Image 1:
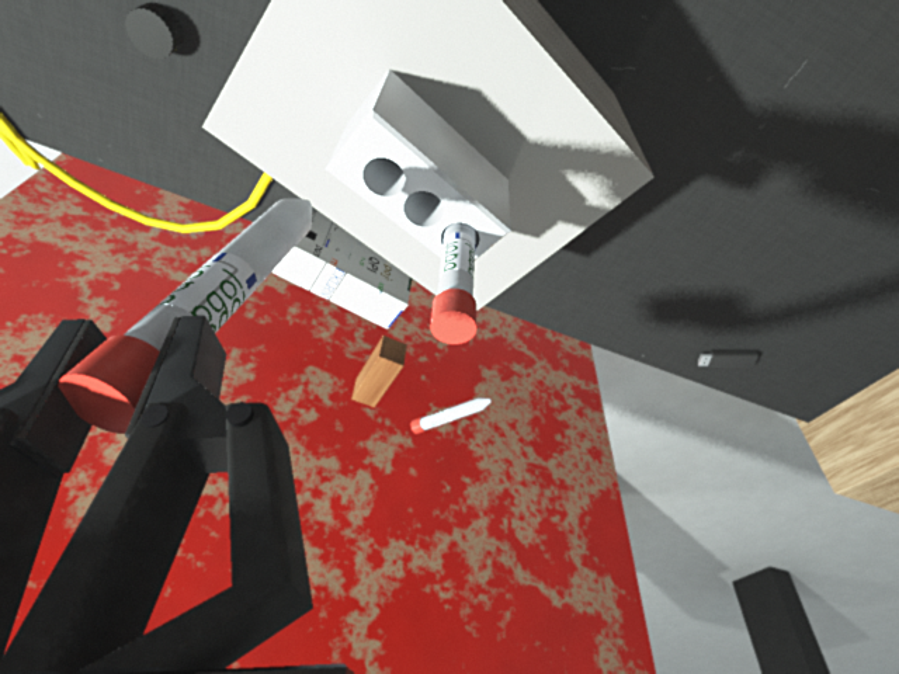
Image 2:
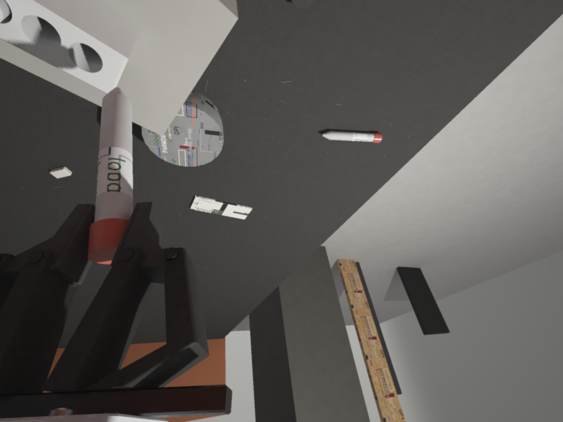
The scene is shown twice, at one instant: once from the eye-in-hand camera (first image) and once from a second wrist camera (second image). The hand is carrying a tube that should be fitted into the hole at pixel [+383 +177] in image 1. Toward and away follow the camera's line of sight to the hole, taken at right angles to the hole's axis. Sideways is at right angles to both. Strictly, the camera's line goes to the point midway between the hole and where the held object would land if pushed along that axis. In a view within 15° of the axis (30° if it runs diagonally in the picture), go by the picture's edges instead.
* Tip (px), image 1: (307, 203)
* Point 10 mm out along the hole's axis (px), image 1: (379, 189)
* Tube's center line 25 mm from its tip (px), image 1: (275, 234)
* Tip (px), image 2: (117, 89)
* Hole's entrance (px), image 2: (85, 58)
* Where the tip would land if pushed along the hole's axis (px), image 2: (128, 64)
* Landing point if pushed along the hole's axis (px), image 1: (326, 165)
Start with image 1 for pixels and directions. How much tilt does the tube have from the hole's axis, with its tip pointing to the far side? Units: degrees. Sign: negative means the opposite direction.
3
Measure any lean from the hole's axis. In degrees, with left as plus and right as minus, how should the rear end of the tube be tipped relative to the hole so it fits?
-10°
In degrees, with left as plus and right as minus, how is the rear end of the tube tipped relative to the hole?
+10°
